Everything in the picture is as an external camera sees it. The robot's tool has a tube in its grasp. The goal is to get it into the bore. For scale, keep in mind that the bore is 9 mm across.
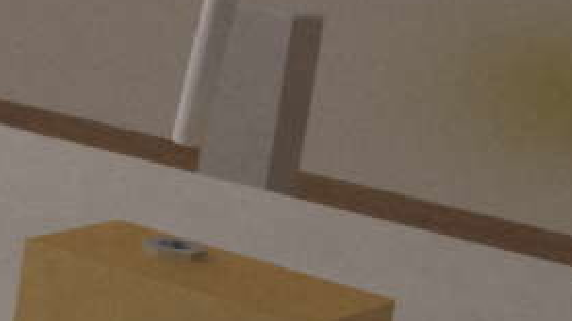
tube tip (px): (187, 141)
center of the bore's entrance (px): (175, 244)
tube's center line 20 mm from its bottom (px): (204, 70)
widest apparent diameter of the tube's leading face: 32 px
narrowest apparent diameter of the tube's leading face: 10 px
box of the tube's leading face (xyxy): [172, 135, 203, 147]
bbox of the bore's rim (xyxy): [158, 239, 191, 249]
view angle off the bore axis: 76.7°
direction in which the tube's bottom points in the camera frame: [-0.18, 0.93, 0.33]
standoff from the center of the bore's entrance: 27.6 mm
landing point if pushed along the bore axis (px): (172, 242)
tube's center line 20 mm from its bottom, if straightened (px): (199, 67)

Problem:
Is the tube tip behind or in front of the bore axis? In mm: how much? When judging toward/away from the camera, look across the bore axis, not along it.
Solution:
Can't tell exactly from this view: somewhere between 4.0 mm in front and 7.0 mm behind. A closer look or another angle would help.

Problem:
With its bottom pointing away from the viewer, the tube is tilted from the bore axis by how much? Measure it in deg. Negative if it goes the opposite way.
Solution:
+8.1
